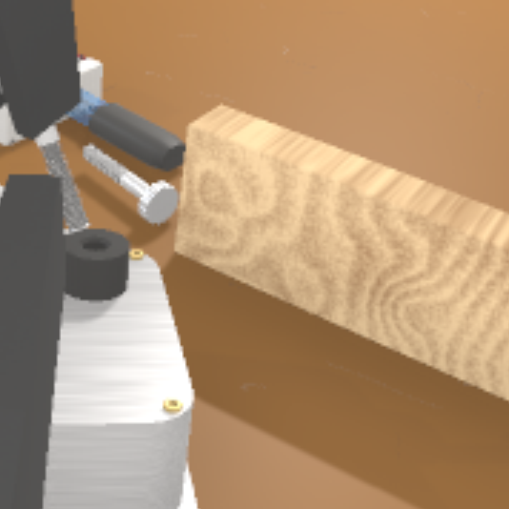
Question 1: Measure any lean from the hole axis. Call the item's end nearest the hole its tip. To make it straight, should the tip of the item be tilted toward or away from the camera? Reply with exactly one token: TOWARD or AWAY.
AWAY
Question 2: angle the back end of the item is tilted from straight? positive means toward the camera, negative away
-18.8°
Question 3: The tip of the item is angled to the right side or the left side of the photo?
It is angled to the right side.
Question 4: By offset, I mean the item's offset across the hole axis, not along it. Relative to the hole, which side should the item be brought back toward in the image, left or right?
Right
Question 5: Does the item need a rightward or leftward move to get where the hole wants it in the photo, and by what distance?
Rightward, 4.1 mm
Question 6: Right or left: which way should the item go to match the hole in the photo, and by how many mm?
Right, 4.1 mm
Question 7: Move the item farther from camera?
Yes
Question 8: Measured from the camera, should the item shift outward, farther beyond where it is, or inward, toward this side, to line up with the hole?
Outward
